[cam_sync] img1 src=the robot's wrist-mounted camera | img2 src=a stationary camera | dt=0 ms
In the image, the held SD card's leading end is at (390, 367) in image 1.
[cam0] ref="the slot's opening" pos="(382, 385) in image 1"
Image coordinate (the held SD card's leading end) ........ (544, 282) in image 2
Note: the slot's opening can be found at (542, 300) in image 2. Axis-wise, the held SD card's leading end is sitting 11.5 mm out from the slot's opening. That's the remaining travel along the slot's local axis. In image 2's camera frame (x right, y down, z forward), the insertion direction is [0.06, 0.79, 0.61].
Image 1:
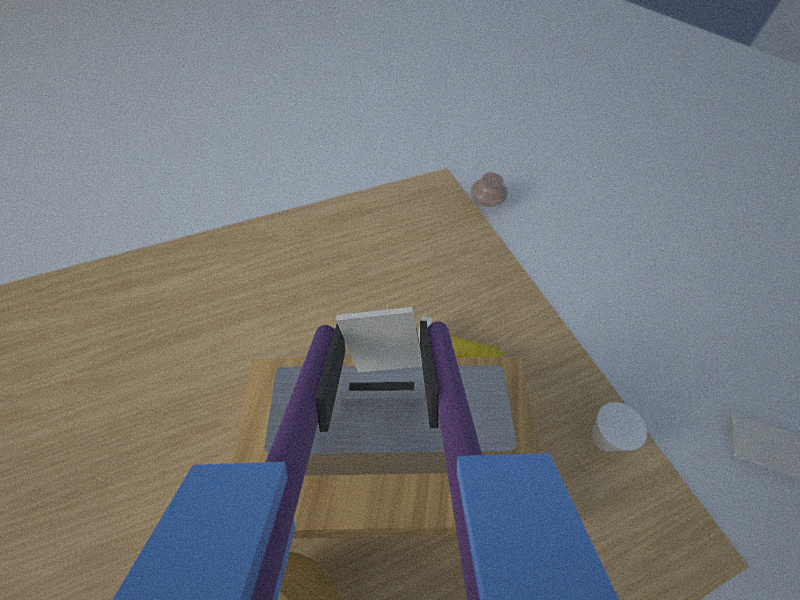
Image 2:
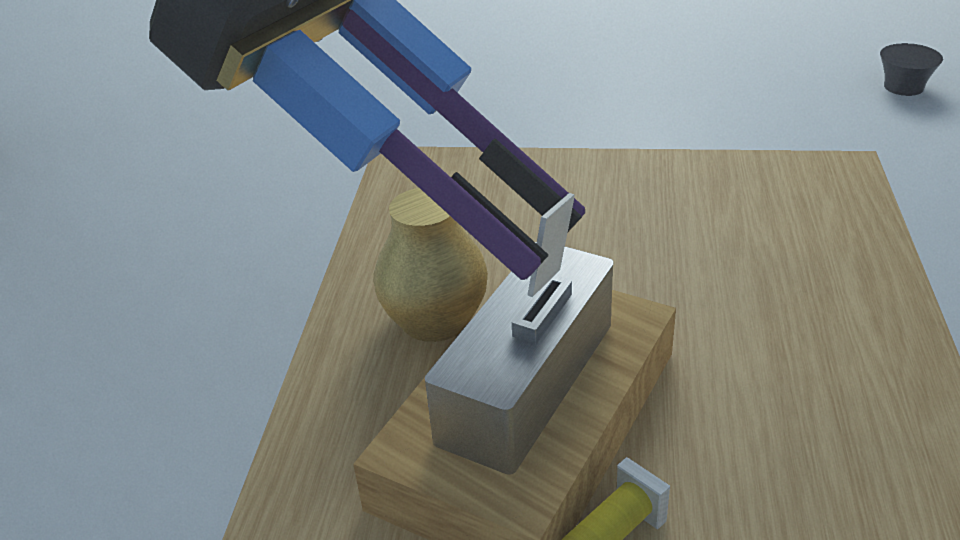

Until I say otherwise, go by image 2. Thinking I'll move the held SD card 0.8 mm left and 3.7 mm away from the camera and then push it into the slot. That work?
No. Tilt the held SD card's top 10 degrees left and 7 degrees towards the camera, pivoting on its lower end. Then make that move, and guide it straight in.
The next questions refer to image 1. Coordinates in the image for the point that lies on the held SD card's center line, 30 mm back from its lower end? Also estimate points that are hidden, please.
(375, 317)
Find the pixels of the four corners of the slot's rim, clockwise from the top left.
(349, 382), (414, 381), (415, 389), (348, 390)
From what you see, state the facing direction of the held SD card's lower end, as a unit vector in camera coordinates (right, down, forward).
[0.14, 0.64, 0.76]
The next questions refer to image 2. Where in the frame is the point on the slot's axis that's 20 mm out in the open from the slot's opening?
(541, 258)
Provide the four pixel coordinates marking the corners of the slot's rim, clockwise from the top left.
(552, 280), (560, 282), (531, 321), (523, 319)
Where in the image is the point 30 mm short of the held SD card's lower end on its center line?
(557, 210)
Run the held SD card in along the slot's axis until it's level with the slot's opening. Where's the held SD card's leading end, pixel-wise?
(544, 306)
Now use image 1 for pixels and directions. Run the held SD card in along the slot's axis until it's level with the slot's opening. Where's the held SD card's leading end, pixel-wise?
(389, 380)
